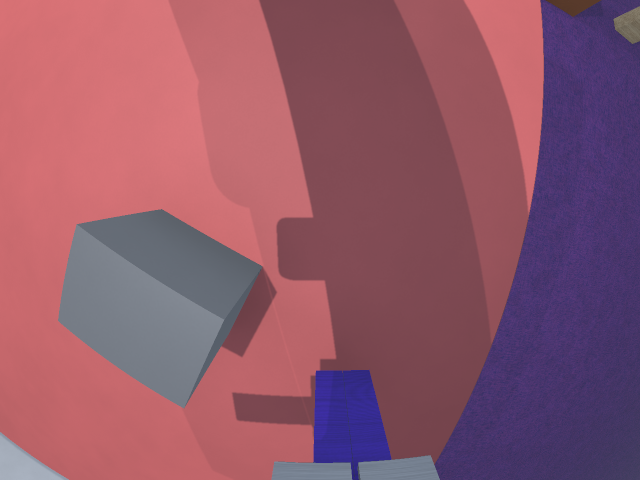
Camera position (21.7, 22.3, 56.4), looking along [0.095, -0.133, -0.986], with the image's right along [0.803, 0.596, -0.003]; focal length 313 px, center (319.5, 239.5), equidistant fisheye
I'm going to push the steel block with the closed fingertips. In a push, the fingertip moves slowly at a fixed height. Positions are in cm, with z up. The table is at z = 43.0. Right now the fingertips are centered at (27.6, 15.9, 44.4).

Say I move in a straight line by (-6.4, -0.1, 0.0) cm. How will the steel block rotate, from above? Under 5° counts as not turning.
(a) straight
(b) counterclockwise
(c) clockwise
a
